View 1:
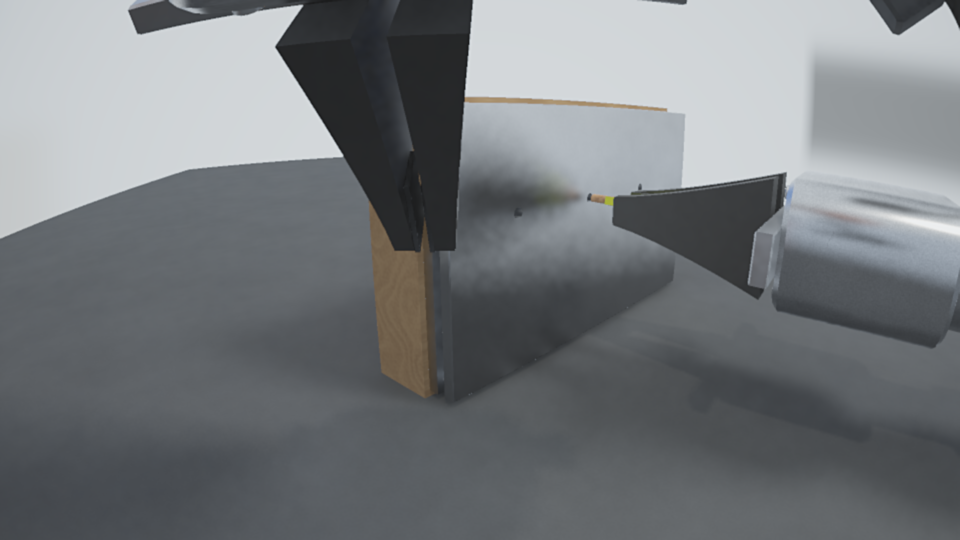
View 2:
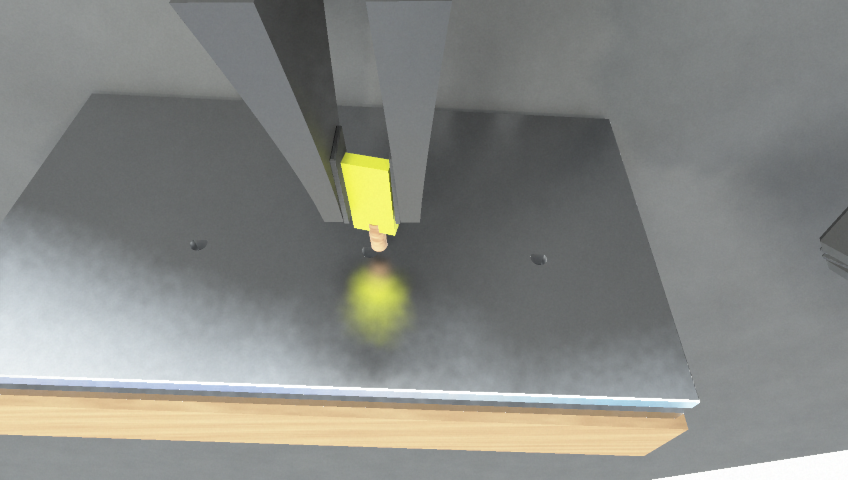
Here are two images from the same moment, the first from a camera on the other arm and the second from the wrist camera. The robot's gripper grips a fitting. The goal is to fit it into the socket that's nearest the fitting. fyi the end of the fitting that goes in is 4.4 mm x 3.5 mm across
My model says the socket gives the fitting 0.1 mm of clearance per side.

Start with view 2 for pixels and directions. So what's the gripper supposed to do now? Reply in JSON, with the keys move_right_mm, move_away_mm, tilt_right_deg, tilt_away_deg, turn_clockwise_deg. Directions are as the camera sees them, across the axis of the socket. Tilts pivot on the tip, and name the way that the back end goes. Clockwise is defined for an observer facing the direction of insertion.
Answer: {"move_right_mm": -2.7, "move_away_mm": 0.8, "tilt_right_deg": 4, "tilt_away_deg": 0, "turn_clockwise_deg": -13}
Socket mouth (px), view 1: (589, 198)
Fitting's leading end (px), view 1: (593, 199)
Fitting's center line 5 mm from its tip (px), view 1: (603, 200)
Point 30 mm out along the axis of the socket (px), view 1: (651, 208)
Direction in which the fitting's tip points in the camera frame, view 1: [-0.76, -0.19, 0.63]
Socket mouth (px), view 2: (370, 251)
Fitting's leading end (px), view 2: (379, 245)
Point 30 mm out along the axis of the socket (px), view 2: (364, 176)
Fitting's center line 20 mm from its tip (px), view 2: (371, 196)
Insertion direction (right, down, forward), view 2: [-0.04, 0.60, 0.80]
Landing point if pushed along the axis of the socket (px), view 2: (379, 252)
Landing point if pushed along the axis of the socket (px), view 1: (586, 198)
